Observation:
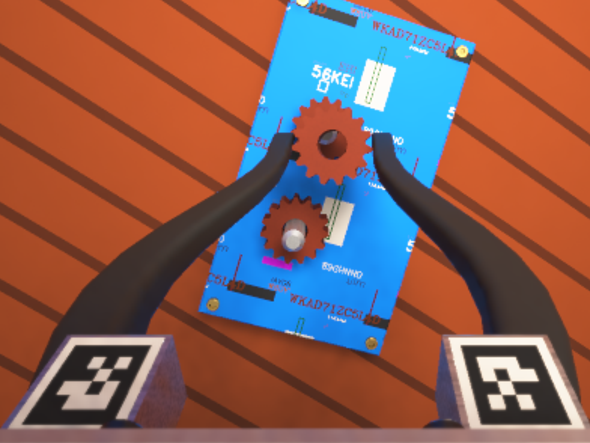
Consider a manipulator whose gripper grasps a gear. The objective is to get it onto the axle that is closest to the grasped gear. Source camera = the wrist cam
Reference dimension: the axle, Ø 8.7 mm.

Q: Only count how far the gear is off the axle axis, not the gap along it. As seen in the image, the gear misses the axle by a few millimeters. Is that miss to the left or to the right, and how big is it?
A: To the right, 2.9 mm
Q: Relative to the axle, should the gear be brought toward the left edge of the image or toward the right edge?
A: It should be brought toward the left edge.
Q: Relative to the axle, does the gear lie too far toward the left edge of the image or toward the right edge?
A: It lies too far toward the right edge.
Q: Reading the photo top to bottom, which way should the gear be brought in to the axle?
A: Toward the top
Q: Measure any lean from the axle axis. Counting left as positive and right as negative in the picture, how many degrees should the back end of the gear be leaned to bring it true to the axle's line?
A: -6°
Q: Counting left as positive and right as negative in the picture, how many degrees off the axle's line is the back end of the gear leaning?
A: 6°
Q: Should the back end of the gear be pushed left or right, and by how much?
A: Right, 6°
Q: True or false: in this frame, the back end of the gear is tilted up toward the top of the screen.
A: True
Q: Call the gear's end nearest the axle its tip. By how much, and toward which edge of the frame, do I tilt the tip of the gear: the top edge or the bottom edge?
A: 8° toward the top edge
